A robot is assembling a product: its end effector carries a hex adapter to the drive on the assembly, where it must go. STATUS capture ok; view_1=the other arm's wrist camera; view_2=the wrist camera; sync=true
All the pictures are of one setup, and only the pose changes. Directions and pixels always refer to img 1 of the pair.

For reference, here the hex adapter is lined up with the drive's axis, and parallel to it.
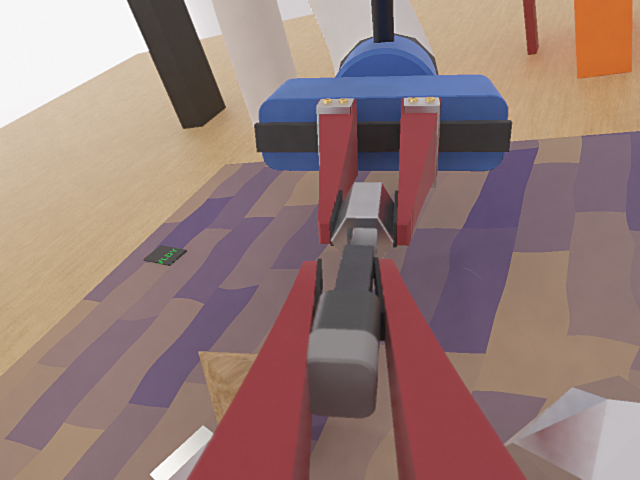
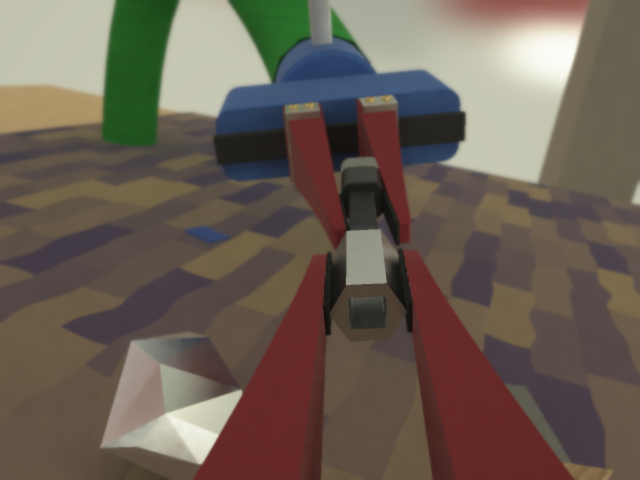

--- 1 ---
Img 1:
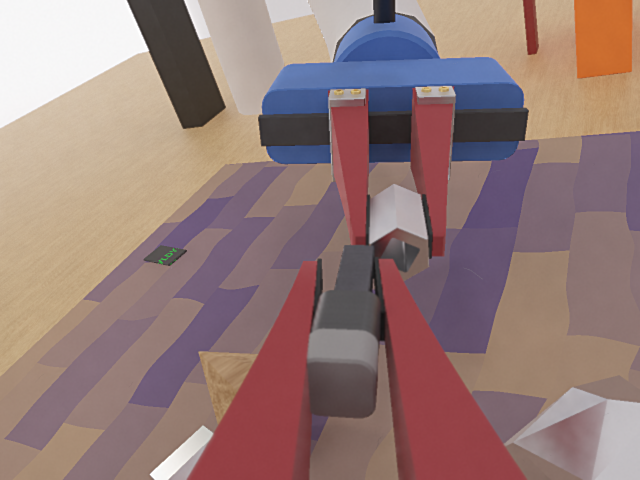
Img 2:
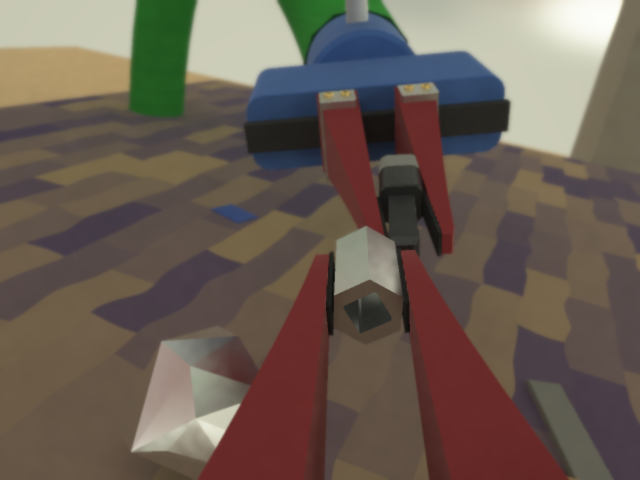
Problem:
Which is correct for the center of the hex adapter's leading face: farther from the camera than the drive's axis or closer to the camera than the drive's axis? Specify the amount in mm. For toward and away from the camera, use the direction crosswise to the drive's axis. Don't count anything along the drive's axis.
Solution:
1.0 mm closer
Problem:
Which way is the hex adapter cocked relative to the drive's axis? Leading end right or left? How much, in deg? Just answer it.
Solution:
3° right
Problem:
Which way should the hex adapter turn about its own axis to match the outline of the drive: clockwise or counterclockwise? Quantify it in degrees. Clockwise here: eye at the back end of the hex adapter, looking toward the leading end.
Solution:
25° clockwise
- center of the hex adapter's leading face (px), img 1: [399, 255]
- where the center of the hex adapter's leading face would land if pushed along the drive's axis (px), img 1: [399, 256]

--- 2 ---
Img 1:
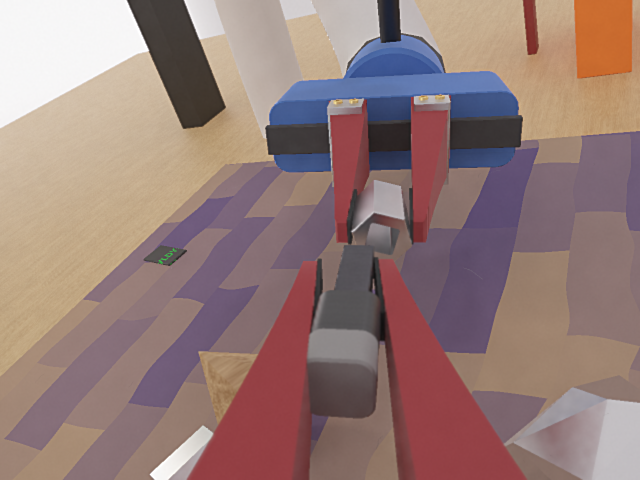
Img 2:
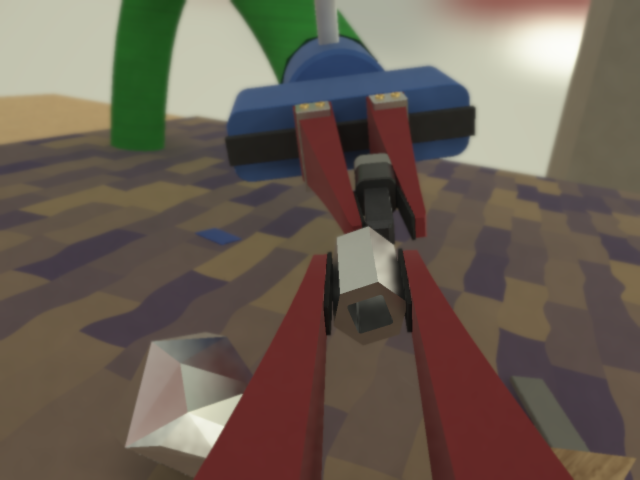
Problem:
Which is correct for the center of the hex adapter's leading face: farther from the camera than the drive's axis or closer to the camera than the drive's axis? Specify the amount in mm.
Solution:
0.7 mm closer
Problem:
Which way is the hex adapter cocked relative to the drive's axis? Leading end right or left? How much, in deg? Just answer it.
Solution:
2° right
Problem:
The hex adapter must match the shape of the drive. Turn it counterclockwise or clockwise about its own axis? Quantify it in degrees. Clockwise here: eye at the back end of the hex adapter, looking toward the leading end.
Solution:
15° clockwise
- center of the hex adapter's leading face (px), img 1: [381, 239]
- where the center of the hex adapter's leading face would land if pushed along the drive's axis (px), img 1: [380, 256]

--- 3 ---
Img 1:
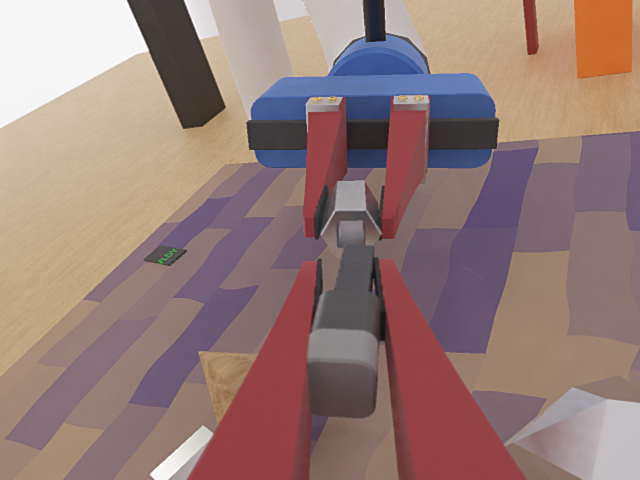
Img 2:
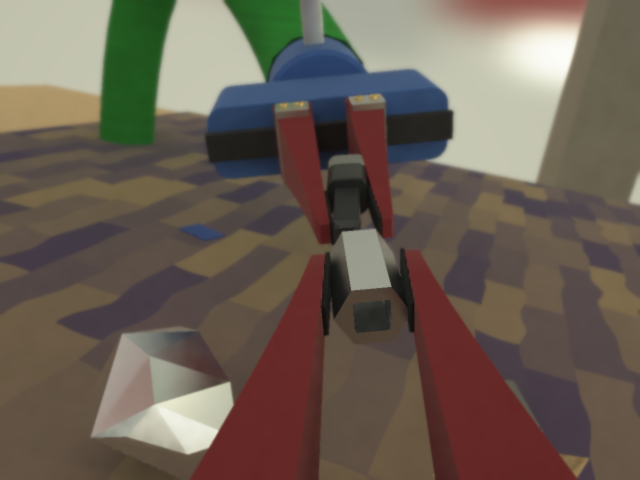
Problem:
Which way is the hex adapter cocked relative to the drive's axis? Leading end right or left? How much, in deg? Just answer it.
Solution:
4° right
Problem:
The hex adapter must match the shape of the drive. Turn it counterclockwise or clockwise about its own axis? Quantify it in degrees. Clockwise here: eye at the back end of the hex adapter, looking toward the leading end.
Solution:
0°
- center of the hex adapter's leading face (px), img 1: [350, 234]
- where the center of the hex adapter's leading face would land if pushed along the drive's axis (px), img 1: [346, 254]
